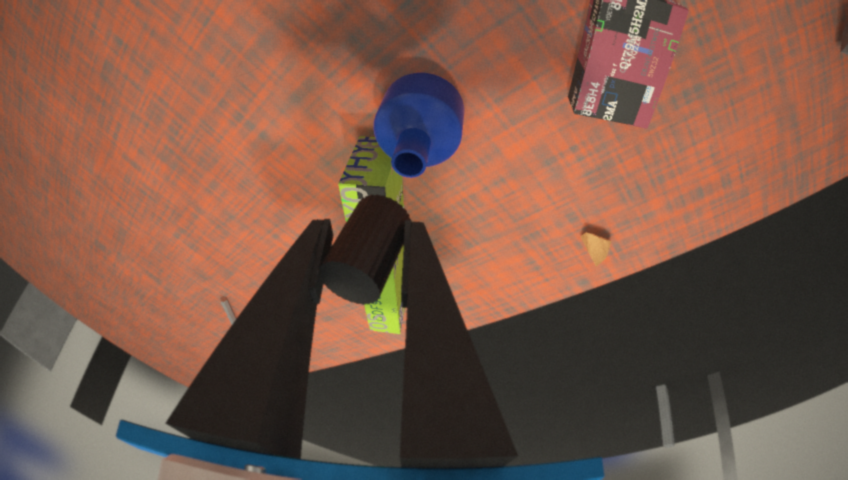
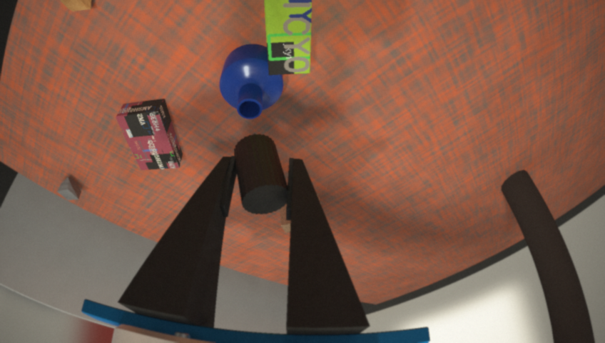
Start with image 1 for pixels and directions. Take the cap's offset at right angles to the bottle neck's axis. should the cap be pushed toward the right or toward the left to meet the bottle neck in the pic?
toward the right
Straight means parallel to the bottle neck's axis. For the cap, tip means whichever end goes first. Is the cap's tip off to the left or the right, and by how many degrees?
The right, 9°
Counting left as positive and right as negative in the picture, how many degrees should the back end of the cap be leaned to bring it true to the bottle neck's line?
-9°
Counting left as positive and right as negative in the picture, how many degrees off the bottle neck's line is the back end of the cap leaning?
9°
